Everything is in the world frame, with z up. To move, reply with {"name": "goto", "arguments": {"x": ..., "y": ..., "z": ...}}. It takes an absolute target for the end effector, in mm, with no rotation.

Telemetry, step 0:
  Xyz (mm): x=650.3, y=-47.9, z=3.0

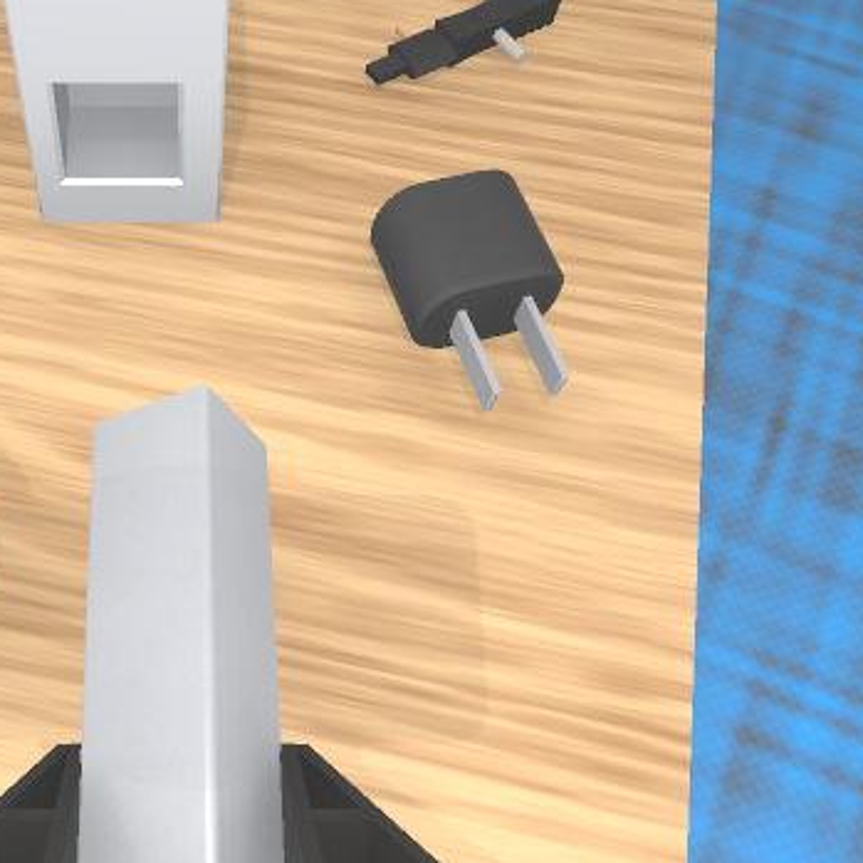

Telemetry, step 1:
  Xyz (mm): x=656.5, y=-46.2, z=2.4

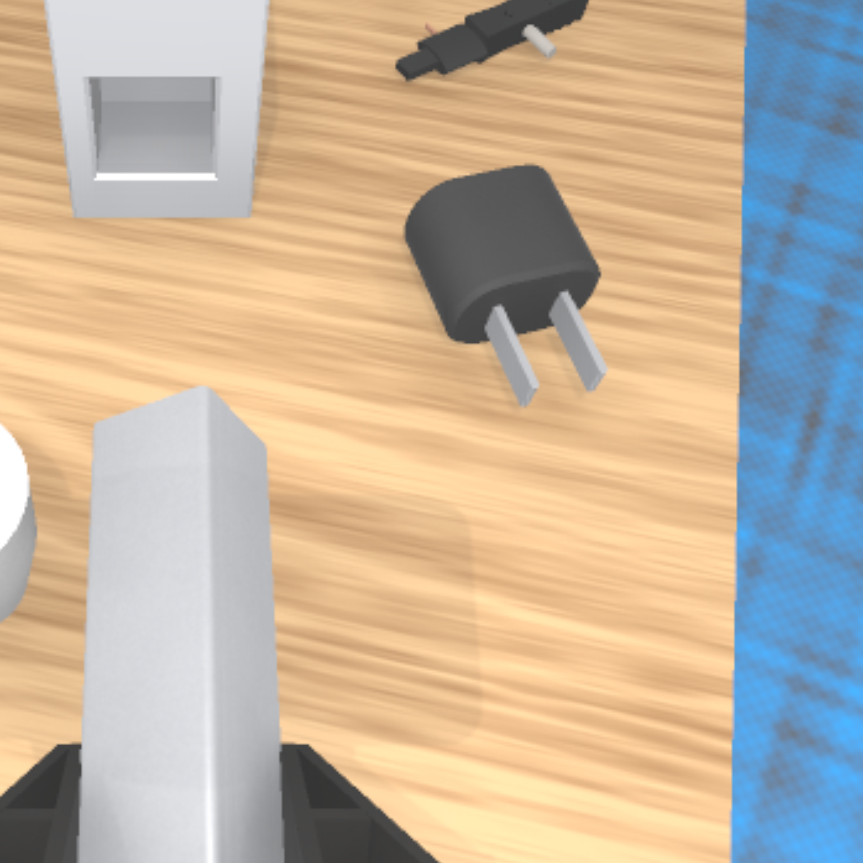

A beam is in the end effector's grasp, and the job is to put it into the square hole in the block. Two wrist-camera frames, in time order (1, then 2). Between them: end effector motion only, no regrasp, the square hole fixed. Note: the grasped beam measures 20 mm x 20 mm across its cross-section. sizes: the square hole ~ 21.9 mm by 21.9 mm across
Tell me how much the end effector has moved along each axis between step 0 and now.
x=6.2, y=1.7, z=-0.6
